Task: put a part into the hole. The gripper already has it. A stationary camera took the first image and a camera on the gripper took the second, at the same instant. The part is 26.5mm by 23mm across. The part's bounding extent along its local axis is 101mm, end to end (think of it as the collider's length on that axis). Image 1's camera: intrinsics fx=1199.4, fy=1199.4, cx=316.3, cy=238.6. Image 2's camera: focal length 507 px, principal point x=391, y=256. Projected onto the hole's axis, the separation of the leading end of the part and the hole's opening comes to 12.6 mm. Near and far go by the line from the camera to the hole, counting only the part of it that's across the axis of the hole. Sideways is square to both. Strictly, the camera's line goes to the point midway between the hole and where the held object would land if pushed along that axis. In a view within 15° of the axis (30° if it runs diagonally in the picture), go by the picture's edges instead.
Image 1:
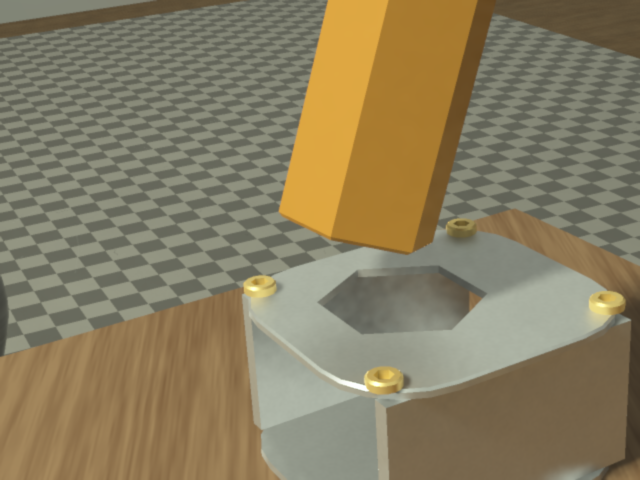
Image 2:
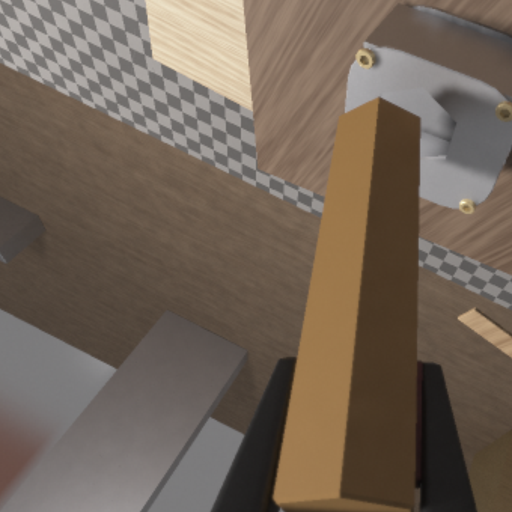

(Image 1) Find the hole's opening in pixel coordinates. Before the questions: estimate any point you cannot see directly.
x=402, y=297
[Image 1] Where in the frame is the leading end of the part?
x=355, y=231
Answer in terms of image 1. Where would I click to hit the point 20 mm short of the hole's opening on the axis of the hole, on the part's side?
x=398, y=186
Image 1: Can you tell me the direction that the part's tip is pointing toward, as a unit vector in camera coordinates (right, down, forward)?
[-0.23, 0.95, 0.21]
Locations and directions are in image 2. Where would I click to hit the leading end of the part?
x=380, y=134
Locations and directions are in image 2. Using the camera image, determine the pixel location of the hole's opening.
x=413, y=126
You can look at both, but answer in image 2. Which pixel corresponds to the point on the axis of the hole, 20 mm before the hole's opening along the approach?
x=389, y=165
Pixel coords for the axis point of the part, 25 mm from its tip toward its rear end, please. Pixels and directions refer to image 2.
x=375, y=195
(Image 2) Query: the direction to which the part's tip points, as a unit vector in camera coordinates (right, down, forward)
[0.05, -0.79, 0.61]
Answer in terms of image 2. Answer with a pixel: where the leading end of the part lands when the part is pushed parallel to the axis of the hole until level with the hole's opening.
x=396, y=110
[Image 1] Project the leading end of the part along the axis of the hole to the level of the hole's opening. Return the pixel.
x=359, y=300
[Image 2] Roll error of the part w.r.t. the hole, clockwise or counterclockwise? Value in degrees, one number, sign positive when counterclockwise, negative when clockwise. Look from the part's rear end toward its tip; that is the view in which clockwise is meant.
+9
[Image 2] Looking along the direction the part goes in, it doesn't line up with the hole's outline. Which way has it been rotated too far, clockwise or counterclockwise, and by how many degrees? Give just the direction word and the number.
counterclockwise 9
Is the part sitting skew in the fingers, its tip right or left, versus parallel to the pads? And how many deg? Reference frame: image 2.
0°
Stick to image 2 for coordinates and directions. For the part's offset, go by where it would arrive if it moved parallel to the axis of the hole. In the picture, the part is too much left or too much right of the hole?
Too much left
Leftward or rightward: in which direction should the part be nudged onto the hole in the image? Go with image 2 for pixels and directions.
Rightward
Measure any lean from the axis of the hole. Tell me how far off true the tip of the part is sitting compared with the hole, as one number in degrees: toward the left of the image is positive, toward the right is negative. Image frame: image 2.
19°
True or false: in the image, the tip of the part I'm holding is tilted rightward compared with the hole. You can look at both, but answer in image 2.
False
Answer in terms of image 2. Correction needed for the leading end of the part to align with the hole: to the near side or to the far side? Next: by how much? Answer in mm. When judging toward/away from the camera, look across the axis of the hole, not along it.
1 mm to the far side
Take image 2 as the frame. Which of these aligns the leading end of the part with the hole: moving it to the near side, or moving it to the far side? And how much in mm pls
1 mm to the far side
